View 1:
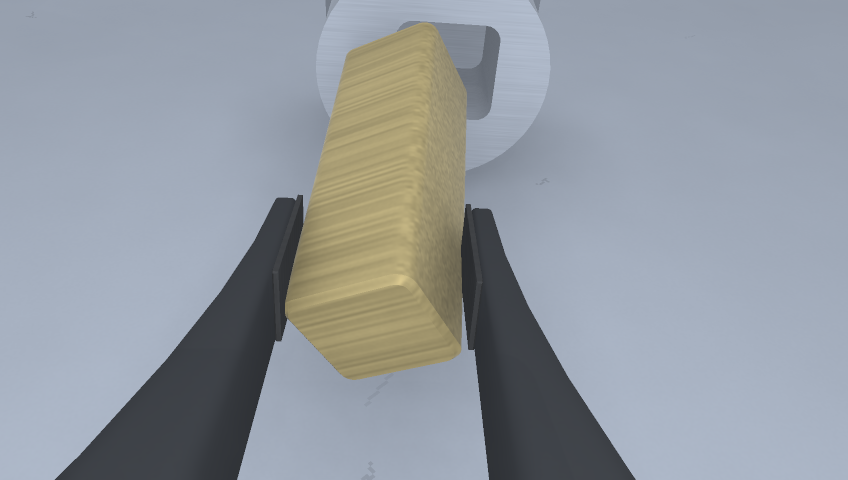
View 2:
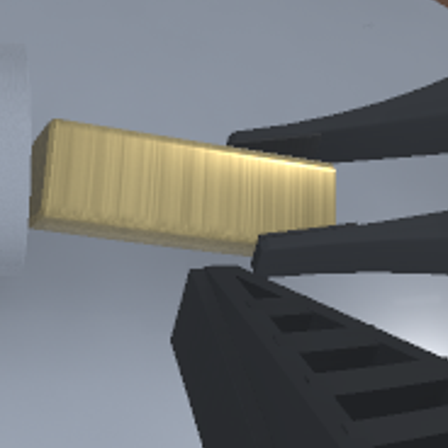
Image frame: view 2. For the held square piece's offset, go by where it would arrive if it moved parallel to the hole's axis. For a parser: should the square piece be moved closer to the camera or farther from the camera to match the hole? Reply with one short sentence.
It should be moved farther from the camera.
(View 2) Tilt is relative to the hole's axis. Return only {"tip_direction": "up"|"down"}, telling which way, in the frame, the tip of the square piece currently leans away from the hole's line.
{"tip_direction": "up"}
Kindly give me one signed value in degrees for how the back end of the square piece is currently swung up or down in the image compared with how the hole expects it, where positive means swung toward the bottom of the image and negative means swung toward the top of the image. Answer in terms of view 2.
+8°
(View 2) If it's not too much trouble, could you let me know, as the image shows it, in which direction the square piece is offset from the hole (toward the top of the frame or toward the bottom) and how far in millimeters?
Toward the bottom of the frame, 6.9 mm
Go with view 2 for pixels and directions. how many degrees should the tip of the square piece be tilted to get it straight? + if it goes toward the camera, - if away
-4°
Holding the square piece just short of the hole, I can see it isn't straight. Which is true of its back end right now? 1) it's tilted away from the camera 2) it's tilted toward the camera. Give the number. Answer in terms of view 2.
1
